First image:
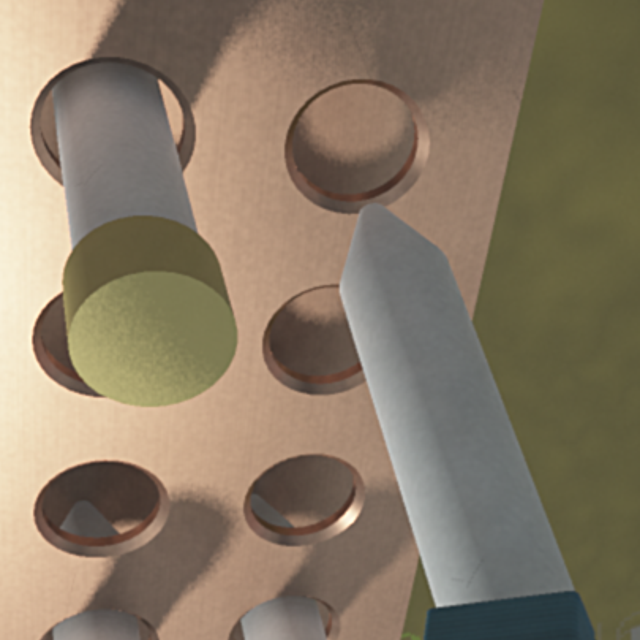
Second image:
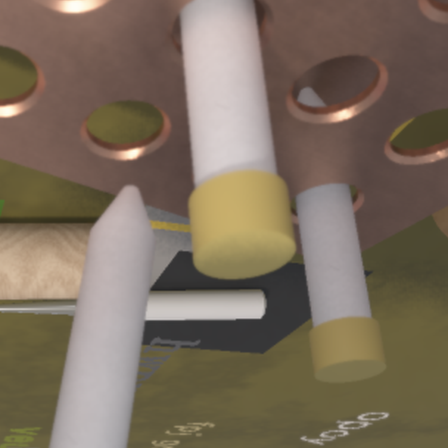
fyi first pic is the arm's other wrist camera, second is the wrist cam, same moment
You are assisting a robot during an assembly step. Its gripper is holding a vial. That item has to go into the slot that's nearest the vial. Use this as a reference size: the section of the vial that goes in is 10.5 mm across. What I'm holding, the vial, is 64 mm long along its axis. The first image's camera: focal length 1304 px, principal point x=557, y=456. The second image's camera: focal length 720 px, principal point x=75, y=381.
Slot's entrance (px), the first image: x=358, y=148
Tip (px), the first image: x=372, y=213
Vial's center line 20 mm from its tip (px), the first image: x=423, y=362
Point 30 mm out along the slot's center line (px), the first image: x=432, y=305
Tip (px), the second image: x=130, y=190
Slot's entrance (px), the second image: x=125, y=131
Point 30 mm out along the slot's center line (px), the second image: x=133, y=289
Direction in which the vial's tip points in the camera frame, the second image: [0.16, -0.91, 0.39]
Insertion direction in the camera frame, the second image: [-0.02, -0.94, 0.33]
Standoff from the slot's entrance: 12.8 mm
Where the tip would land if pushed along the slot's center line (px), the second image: x=127, y=125
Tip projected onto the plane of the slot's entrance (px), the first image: x=344, y=152
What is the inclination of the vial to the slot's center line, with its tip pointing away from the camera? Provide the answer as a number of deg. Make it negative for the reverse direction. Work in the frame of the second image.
5
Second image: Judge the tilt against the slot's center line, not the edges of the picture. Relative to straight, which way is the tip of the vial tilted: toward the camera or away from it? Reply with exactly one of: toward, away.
away
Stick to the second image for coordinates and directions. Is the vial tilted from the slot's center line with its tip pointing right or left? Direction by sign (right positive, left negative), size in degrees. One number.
10
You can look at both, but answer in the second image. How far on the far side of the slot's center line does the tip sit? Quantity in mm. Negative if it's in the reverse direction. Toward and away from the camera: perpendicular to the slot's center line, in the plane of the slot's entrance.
-1.4
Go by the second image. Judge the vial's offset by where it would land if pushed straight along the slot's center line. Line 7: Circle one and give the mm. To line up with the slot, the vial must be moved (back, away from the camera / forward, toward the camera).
Back, away from the camera, 1.4 mm
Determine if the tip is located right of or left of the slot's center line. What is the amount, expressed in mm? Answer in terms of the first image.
1.5 mm left
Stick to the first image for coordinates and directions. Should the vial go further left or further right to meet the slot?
right
